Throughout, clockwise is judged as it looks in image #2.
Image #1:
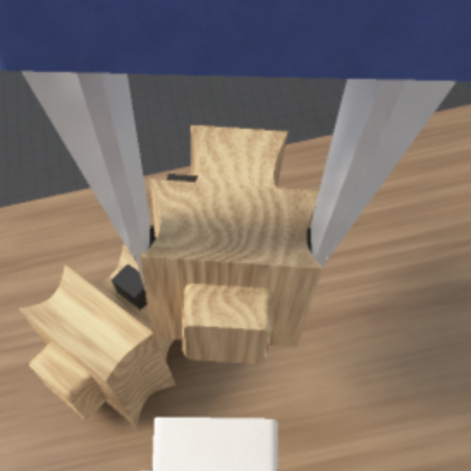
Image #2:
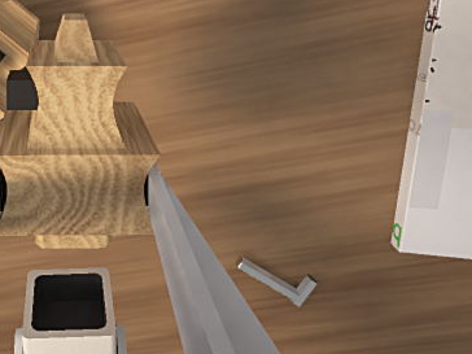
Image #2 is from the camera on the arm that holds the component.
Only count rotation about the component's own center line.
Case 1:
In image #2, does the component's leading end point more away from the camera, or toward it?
Away
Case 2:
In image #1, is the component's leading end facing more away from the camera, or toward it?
Toward
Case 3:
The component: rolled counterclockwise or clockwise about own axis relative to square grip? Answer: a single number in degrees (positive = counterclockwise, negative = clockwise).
1.1
